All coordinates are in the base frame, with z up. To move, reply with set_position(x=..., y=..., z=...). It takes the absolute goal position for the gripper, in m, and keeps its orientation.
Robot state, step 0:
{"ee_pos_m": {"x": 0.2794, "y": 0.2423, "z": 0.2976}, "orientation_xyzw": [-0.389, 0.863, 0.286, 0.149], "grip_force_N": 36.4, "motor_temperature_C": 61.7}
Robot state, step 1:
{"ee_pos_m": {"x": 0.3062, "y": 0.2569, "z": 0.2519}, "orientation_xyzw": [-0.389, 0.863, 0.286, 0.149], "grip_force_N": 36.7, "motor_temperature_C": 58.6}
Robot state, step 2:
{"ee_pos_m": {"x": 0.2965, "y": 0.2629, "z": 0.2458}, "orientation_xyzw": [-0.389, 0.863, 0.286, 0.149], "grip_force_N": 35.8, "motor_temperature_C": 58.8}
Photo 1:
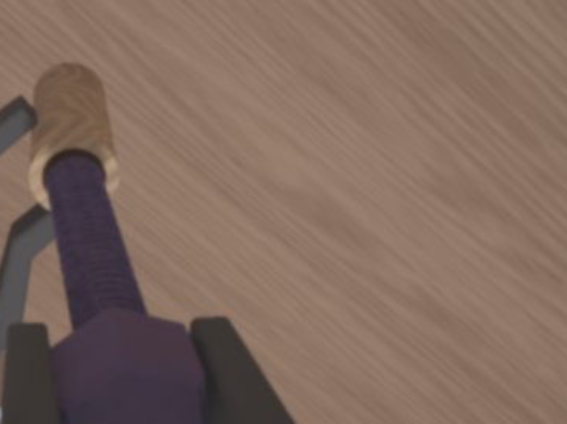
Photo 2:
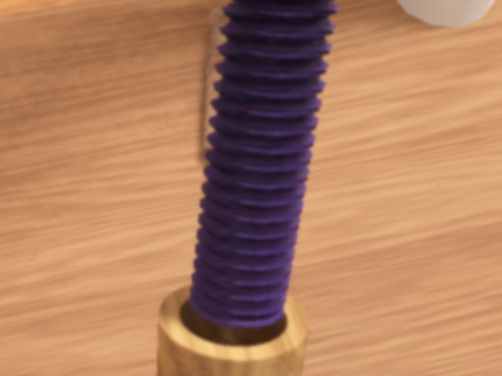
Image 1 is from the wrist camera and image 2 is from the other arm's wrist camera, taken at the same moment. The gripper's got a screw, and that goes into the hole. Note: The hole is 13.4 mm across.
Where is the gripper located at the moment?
{"x": 0.2965, "y": 0.2629, "z": 0.2458}
